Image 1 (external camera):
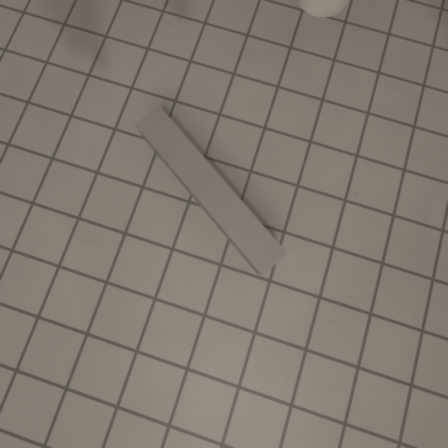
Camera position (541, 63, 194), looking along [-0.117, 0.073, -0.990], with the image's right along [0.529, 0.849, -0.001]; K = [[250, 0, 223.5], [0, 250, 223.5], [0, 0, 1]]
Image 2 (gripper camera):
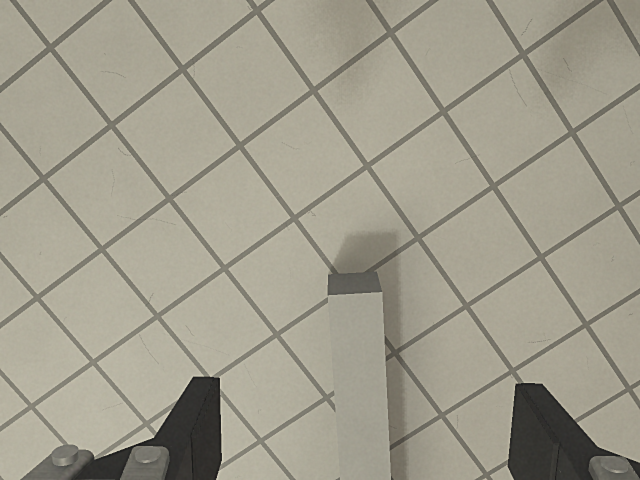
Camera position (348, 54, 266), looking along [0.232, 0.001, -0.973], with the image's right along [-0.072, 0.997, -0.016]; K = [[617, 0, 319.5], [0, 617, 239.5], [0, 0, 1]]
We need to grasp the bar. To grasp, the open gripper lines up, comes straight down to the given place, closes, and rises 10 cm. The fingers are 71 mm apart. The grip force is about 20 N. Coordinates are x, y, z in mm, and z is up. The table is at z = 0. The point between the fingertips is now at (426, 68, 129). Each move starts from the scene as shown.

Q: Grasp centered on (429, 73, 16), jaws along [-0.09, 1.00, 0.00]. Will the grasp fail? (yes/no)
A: no

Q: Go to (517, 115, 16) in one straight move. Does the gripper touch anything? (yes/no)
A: yes

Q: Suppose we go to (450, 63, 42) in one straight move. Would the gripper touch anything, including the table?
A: No.

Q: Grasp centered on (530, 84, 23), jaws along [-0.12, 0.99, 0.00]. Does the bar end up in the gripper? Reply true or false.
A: true

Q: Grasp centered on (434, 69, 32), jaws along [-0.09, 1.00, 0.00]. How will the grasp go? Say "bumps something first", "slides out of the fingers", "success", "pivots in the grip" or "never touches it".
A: never touches it

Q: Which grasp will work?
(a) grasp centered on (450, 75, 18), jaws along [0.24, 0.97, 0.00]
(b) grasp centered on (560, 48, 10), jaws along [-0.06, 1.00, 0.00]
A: (a)

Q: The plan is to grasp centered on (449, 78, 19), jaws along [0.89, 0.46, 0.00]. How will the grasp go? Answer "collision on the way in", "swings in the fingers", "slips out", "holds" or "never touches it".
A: collision on the way in

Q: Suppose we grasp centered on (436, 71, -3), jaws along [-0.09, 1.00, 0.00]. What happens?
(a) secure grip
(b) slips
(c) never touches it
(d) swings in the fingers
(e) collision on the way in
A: e

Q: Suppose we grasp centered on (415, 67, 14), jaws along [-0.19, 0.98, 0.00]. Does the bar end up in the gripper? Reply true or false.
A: false

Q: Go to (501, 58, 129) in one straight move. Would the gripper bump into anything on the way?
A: No.
